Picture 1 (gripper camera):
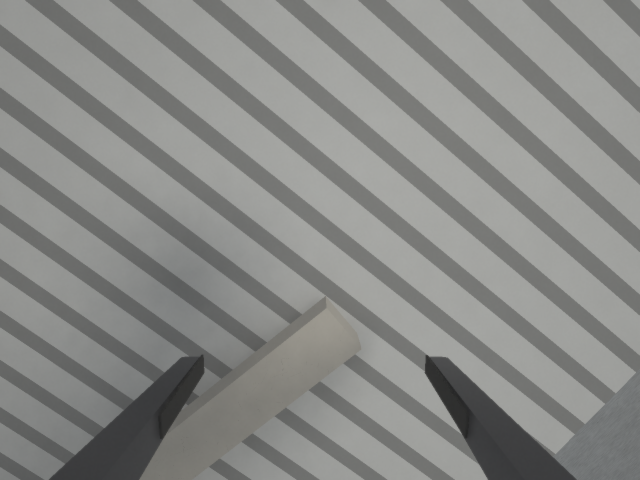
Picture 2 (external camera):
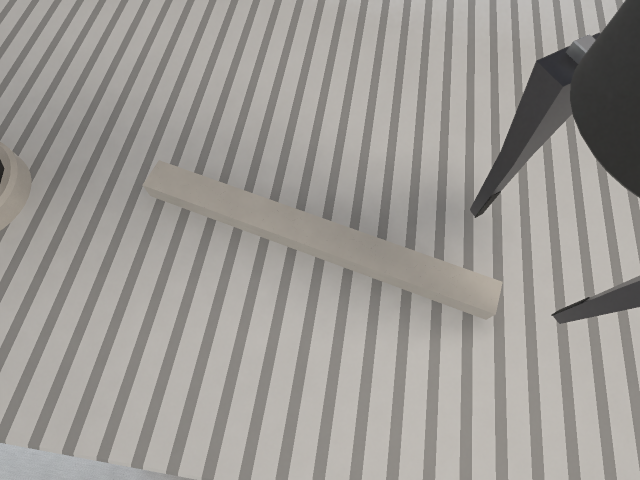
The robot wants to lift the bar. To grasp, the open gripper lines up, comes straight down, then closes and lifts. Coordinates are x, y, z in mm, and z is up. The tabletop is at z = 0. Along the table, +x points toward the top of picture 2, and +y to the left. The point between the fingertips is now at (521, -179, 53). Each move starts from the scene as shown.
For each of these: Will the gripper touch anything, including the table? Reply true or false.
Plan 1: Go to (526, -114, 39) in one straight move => false
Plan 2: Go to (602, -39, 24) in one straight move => false
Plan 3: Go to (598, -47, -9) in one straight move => true
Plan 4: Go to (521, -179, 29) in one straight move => false
